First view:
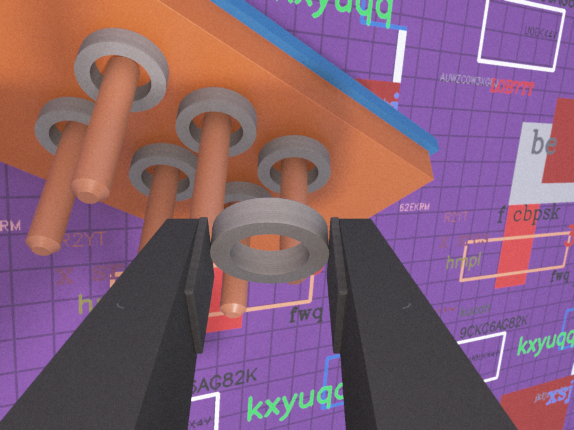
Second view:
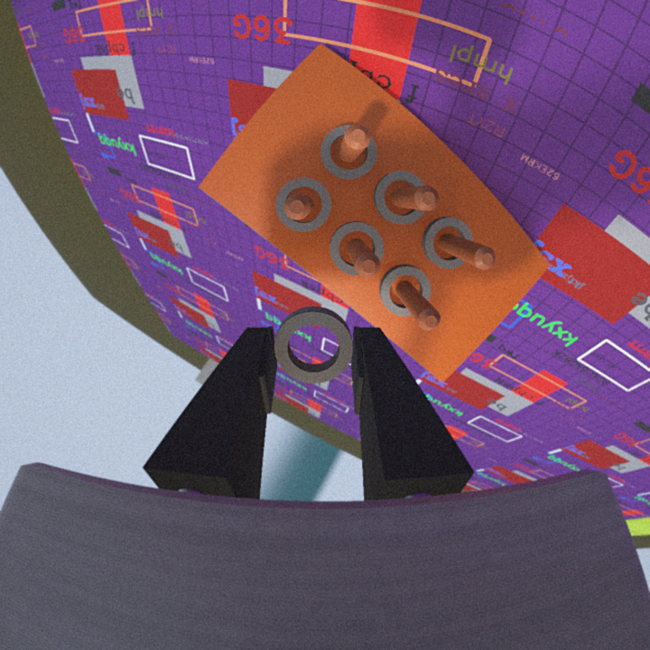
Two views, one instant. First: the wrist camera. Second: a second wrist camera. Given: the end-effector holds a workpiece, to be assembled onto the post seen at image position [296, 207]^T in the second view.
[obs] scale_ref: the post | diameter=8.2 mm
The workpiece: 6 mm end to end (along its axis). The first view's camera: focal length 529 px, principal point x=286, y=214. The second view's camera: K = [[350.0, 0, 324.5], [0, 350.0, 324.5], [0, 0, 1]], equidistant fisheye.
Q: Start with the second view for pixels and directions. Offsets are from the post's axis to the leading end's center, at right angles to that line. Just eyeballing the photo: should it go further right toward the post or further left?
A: It should go further left.
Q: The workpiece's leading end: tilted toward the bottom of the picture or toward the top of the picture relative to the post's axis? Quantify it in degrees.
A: 0°
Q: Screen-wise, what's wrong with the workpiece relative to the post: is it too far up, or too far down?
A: It's too far down on the screen.
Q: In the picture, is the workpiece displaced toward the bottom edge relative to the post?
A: Yes
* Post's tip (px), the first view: x=294, y=281
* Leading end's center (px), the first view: x=270, y=230
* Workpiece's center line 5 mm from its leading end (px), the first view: x=269, y=252
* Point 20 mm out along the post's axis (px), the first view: x=294, y=353
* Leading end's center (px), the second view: x=314, y=341
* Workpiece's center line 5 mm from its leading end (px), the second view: x=313, y=348
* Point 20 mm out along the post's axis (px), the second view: x=290, y=208
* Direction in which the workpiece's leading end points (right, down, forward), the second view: [0.00, -0.35, 0.94]
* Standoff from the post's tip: 10.0 mm
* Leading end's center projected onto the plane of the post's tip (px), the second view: x=314, y=329
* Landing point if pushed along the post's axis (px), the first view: x=271, y=190
